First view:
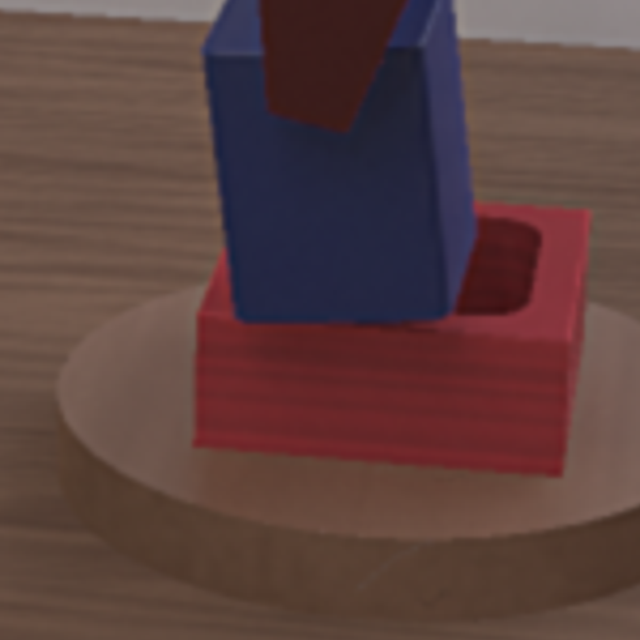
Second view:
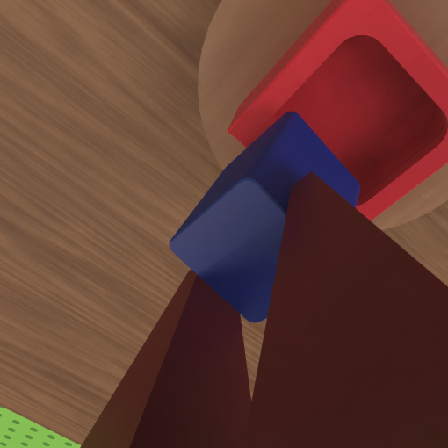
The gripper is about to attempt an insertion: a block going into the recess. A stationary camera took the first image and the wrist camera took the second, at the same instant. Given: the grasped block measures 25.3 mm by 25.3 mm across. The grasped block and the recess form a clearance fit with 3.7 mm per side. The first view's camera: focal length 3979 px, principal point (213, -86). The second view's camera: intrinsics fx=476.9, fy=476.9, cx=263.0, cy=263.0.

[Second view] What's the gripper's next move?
Tilt the block's back end 8° right, pivoting on its leading end. Twist it 3° counterclockwise, as seen from its back end. Shift the block 14.7 mm right and 11.0 mm to the near side. Then slide it straight in.
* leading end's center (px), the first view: (356, 274)
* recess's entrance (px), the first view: (400, 258)
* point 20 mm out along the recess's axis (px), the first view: (407, 101)
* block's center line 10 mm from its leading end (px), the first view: (348, 196)
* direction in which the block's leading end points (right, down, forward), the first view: [0.11, 0.93, 0.35]
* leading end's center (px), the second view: (290, 179)
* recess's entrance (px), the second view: (355, 130)
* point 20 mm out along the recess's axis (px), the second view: (358, 170)
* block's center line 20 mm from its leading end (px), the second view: (269, 222)
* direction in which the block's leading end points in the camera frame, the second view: [0.27, -0.59, 0.77]
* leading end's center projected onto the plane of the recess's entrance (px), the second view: (291, 170)
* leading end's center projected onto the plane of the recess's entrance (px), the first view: (355, 312)
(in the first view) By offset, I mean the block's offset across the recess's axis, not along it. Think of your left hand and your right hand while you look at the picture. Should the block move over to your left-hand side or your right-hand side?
It should move over to the right-hand side.
